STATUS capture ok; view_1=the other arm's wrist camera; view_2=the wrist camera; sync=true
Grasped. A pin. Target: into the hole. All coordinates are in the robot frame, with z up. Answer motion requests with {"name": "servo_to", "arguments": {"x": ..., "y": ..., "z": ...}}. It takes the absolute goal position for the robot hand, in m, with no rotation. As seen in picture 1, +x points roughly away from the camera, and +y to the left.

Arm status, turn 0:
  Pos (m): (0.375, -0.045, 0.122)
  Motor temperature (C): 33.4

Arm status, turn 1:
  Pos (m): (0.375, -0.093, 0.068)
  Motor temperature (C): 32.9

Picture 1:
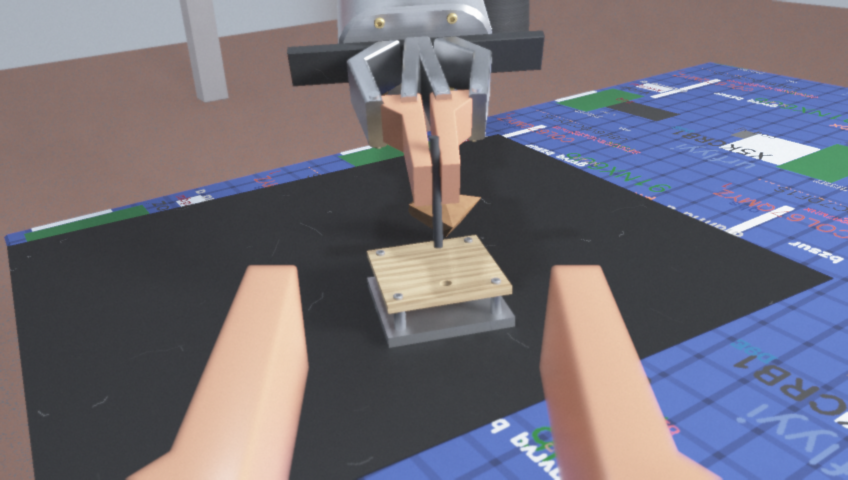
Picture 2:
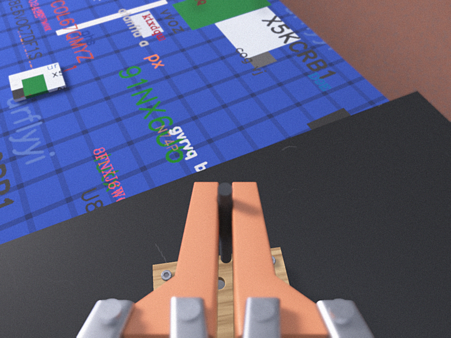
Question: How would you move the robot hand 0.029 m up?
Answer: {"name": "servo_to", "arguments": {"x": 0.375, "y": -0.093, "z": 0.097}}
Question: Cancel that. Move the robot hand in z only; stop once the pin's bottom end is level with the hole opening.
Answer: {"name": "servo_to", "arguments": {"x": 0.375, "y": -0.093, "z": 0.049}}
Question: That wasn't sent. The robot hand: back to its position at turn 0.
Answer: {"name": "servo_to", "arguments": {"x": 0.375, "y": -0.045, "z": 0.122}}
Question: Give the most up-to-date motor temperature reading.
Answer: 32.9 C
